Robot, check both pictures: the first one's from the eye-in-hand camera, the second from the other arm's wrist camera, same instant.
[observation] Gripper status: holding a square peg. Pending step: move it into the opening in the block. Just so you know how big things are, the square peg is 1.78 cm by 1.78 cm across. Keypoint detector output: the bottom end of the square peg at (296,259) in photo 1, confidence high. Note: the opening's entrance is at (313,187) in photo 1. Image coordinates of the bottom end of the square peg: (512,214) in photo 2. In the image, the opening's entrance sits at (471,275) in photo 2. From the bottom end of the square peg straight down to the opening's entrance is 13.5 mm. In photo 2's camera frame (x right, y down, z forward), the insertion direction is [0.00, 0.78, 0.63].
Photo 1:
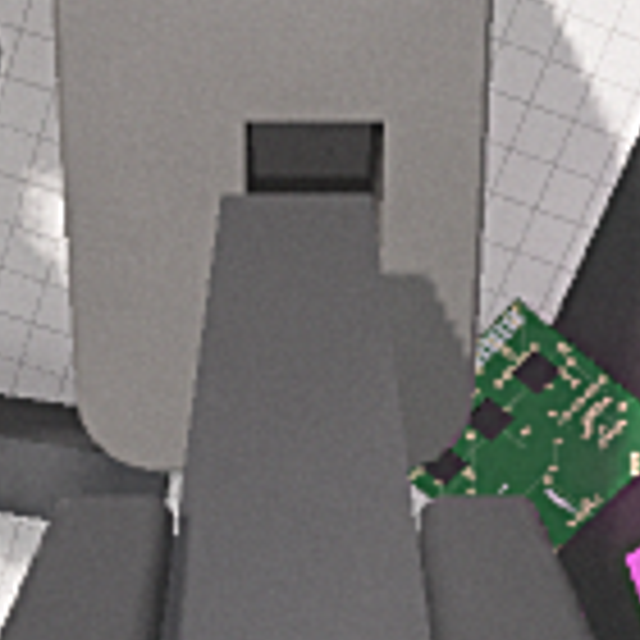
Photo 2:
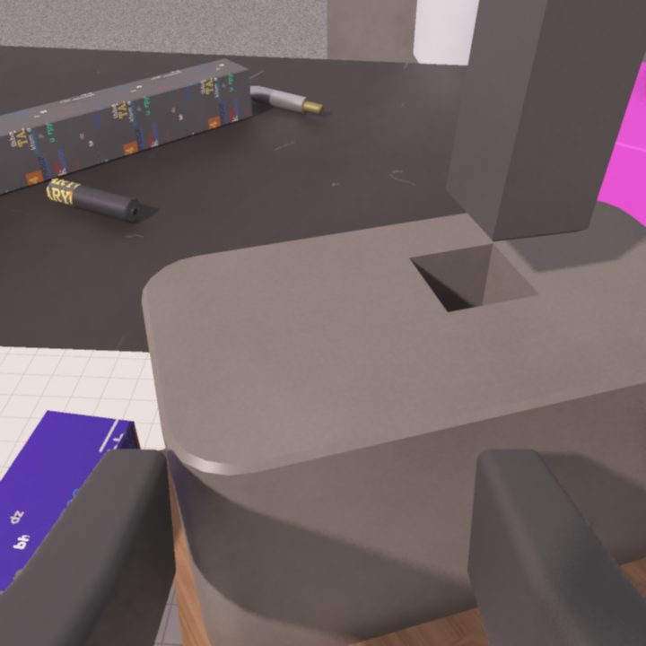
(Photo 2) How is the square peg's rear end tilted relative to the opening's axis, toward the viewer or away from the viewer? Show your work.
Tip at (512,214)
30 mm back along its center line: (557,34)
If it were straight, that would be at (546,34)
The difference has a component of 1.8 px away from the viewer
At about 2.0 px/mm, that's 1.8 / 2.0 = 0.9 mm
Its rear end leans asin(0.9 / 30) = 2° that way, so its tip points toward the viewer
=> away
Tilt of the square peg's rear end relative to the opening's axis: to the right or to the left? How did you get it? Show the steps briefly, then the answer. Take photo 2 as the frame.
Tip at (512,214)
30 mm back along its center line: (557,34)
If it were straight, that would be at (546,34)
The difference has a component of 10.1 px to the right
At about 7.04 px/mm, that's 10.1 / 7.04 = 1.4 mm
Its rear end leans asin(1.4 / 30) = 3° that way, so its tip points to the left
=> right
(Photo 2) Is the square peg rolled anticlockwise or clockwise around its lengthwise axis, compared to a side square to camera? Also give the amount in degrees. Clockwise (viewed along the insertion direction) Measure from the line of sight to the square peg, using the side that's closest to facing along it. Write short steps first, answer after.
Across its tip, its midline runs from (472,218) to (551,209)
Square to the camera, that would run from (468,205) to (558,223)
So it's rolled about 35° anticlockwise
=> anticlockwise, 35°
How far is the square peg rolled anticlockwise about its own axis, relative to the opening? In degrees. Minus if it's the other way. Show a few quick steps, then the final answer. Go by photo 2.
Across its tip, its midline runs from (472,218) to (551,209)
Matched to the opening, that would run from (472,218) to (551,209)
So it's rolled about 0°
=> 0
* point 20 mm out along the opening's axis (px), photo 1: (315,240)
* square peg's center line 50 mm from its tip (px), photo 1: (296,492)
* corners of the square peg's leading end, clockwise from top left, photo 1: (231,199), (361,199), (359,316), (233,316)
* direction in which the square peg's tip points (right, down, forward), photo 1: [0.00, -0.41, 0.91]
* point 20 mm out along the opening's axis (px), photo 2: (487,178)
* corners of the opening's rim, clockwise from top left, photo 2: (408,257), (493,243), (539,294), (447,312)
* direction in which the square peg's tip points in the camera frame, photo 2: [-0.05, 0.79, 0.61]
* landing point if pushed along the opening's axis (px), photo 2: (500,278)
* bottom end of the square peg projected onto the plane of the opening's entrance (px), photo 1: (296,221)
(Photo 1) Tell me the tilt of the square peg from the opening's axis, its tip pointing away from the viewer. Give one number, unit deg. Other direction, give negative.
-3
